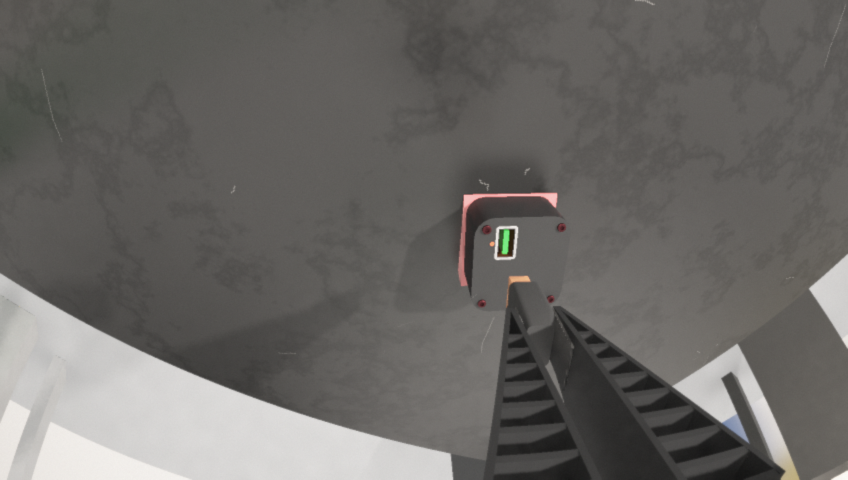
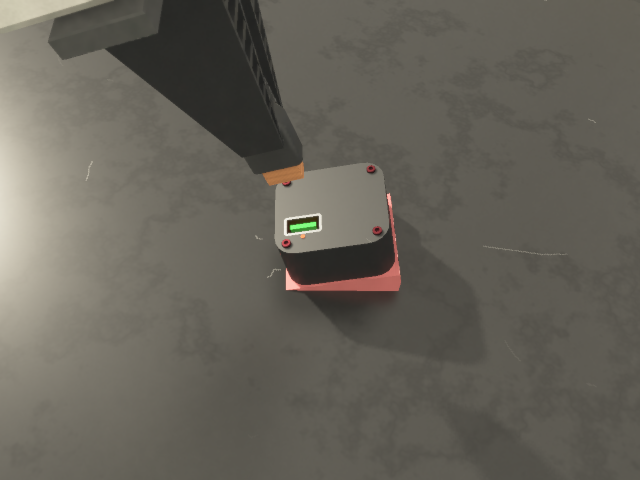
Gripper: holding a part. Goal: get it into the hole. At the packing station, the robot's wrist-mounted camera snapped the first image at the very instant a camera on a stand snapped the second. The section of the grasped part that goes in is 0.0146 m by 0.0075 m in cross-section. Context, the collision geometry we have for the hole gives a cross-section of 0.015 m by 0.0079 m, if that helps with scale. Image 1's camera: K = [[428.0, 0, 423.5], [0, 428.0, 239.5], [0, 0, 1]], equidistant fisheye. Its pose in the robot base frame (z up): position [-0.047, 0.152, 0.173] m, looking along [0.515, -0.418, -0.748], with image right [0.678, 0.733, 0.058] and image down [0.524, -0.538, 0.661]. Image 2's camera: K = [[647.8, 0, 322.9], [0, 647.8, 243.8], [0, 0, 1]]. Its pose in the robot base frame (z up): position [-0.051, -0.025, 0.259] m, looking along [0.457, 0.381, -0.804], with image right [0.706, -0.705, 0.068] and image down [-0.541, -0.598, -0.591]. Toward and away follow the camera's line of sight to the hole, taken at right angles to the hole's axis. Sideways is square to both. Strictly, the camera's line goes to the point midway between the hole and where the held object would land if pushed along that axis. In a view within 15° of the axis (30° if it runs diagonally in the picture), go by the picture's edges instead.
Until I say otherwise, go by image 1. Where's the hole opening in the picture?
[506, 243]

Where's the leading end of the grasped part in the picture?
[516, 292]

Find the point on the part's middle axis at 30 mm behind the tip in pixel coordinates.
[533, 335]

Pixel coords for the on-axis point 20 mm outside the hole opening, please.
[516, 264]

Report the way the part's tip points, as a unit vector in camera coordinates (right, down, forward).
[0.00, -0.35, 0.94]

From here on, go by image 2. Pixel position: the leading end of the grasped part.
[286, 174]

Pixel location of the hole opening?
[302, 224]

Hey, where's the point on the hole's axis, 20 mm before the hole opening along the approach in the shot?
[292, 196]

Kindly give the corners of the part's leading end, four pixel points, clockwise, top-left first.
[269, 171], [303, 163], [304, 178], [269, 186]

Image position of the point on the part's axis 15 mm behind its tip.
[273, 151]

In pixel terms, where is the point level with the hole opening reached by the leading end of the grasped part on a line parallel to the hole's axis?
[306, 232]

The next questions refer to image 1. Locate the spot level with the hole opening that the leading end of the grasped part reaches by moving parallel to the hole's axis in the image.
[496, 246]

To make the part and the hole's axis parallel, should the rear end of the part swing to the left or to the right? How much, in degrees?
0°

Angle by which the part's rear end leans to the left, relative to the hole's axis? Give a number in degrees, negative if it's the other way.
0

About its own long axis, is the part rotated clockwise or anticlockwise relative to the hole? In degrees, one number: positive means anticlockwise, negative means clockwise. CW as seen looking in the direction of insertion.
-1

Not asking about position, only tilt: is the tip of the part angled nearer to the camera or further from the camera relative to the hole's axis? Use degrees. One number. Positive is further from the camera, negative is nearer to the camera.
7

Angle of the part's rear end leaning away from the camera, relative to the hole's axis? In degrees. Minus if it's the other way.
-7

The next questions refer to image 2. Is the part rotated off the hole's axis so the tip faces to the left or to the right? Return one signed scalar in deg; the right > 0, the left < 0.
7

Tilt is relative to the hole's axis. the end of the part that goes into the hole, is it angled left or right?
right
